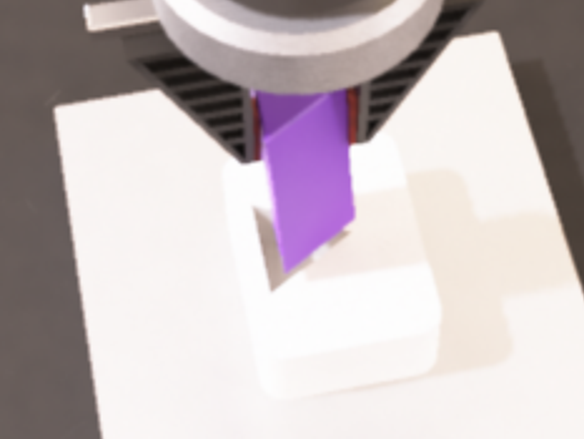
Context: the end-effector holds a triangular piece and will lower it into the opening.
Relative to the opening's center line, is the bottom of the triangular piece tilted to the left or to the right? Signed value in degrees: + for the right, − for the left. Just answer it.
3
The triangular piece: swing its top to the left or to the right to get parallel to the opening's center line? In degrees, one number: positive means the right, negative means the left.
3
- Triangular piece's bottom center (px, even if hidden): (303, 231)
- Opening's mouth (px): (290, 243)
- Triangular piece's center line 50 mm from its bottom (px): (292, 146)
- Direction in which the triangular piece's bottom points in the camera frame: [0.07, 0.55, 0.83]
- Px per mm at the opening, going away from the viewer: 2.5
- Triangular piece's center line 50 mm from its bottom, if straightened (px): (300, 148)
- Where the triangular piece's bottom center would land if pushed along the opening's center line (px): (303, 241)
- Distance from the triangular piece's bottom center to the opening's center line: 4 mm
